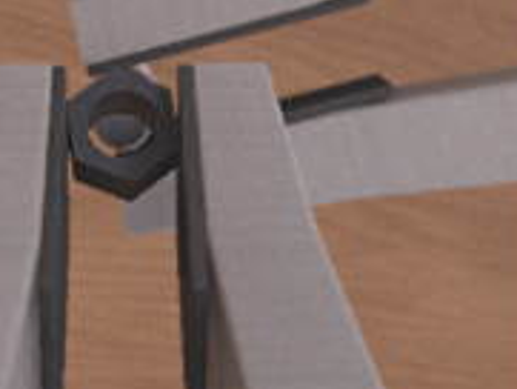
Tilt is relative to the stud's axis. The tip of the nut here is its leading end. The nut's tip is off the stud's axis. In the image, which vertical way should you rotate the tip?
Up
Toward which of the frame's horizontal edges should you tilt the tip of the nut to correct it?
Toward the top edge
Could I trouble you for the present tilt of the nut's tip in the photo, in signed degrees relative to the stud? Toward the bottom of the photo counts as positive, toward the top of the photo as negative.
+29°
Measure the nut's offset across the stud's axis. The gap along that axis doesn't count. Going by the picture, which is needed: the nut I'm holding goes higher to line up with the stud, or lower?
higher
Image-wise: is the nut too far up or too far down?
Too far down
